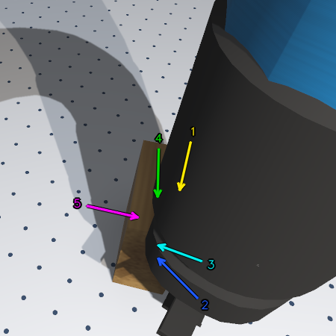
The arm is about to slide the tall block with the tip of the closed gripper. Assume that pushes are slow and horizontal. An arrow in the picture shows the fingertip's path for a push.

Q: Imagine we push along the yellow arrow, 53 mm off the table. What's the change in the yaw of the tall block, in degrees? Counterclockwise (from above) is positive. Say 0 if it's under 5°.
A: -18
